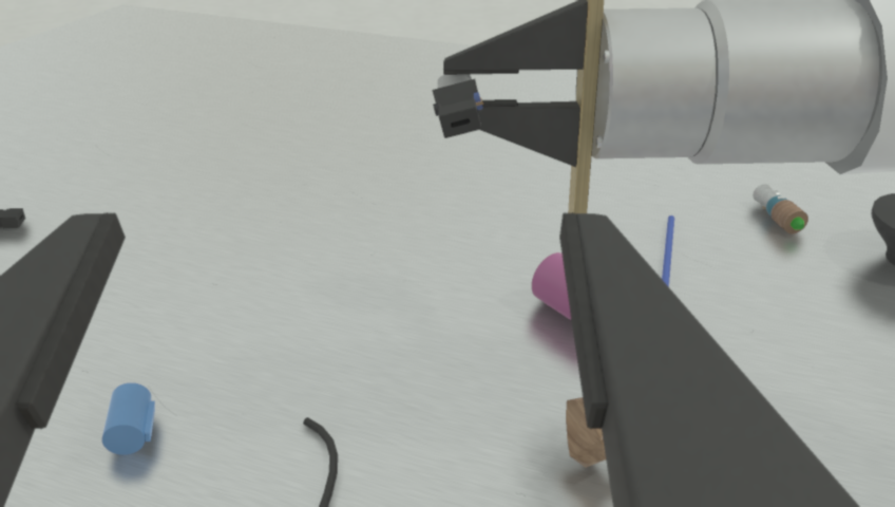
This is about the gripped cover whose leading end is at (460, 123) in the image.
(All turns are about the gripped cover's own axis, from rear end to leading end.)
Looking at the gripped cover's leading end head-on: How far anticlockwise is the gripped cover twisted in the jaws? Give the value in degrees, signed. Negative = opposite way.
14
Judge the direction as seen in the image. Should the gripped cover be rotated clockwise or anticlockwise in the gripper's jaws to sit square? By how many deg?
Clockwise, 14°
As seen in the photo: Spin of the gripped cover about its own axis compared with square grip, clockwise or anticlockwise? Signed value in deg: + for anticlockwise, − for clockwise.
14
